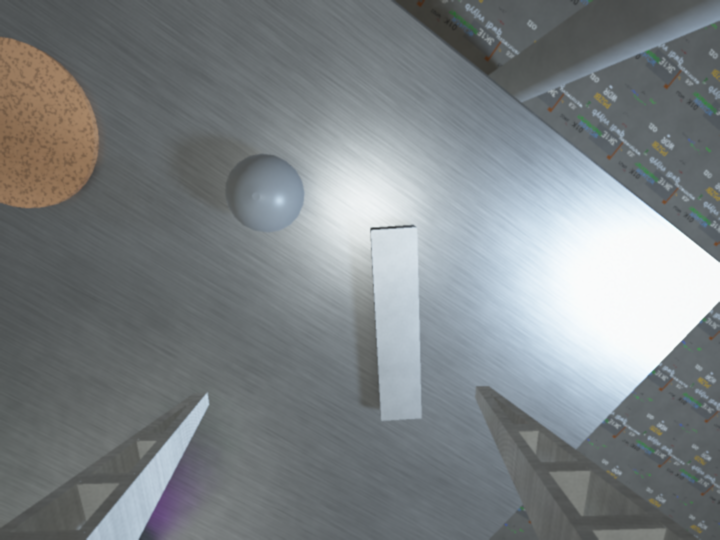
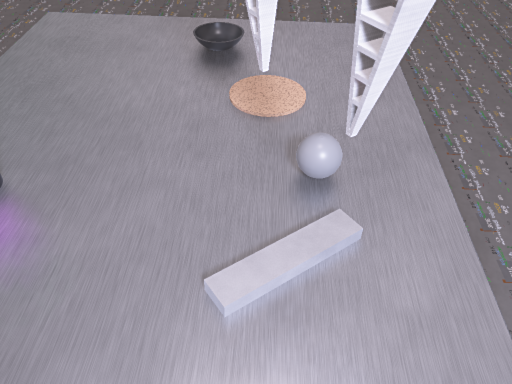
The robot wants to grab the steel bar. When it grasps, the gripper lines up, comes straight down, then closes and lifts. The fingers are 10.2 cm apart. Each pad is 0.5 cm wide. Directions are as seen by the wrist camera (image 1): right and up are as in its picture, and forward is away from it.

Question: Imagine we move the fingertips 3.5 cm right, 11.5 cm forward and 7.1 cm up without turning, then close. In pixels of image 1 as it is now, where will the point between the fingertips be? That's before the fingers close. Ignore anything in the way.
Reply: [401, 236]

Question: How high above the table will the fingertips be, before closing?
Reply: 0.7 cm

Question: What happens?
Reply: It swings in the fingers, since they grip too far from its center of mass.

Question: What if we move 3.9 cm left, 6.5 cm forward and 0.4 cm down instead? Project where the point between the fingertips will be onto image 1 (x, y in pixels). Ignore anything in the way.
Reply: [277, 363]

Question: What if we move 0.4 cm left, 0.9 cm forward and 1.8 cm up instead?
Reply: [333, 343]
